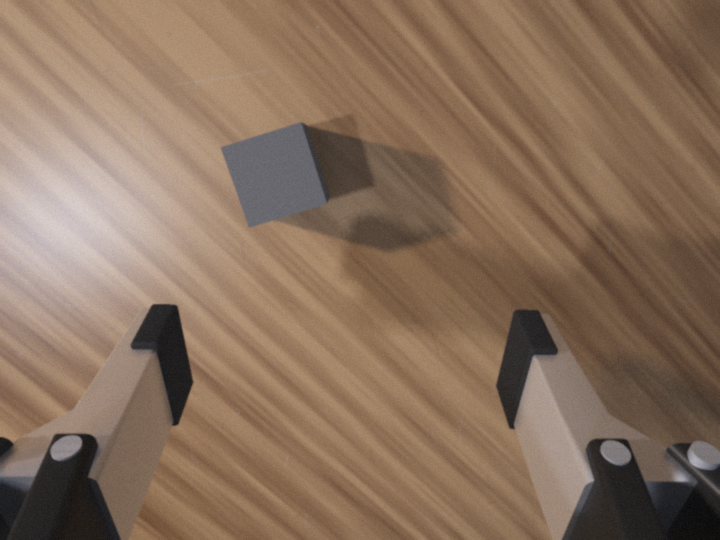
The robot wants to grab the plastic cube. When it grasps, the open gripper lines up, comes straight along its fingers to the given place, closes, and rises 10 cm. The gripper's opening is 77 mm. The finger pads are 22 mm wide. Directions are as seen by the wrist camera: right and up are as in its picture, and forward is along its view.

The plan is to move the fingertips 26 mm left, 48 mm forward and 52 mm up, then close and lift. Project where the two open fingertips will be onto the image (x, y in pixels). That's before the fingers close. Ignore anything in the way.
[157, 169] and [388, 174]

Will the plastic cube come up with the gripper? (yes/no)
yes
